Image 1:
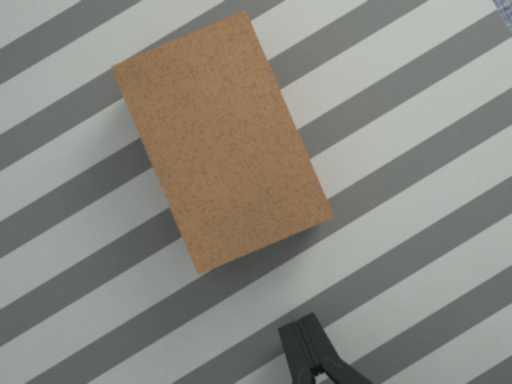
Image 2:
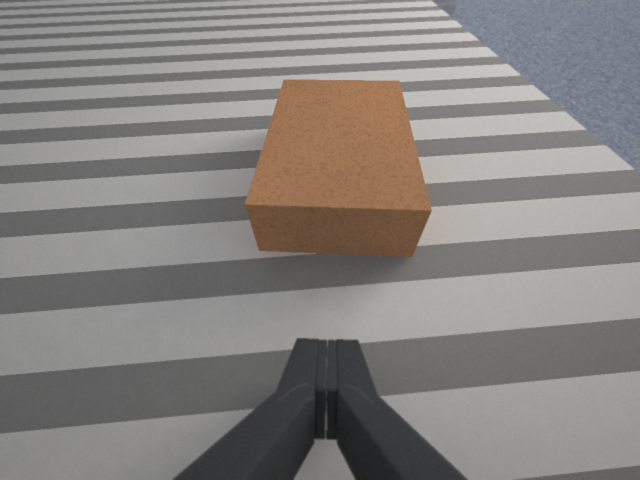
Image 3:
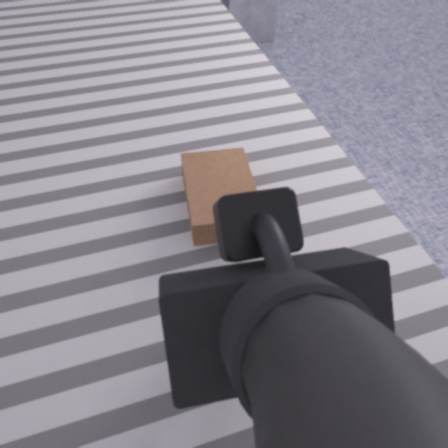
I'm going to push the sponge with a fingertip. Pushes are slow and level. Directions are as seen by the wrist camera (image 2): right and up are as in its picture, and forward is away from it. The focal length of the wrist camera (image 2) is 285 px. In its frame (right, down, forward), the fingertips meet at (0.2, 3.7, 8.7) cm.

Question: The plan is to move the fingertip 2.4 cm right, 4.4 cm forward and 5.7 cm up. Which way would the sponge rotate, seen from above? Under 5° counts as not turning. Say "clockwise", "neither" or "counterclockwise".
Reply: counterclockwise

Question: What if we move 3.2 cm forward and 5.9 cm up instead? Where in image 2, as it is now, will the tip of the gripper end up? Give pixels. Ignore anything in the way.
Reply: (325, 186)

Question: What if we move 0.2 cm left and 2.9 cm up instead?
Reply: (320, 263)

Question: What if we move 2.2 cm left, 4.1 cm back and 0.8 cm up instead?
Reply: (198, 414)
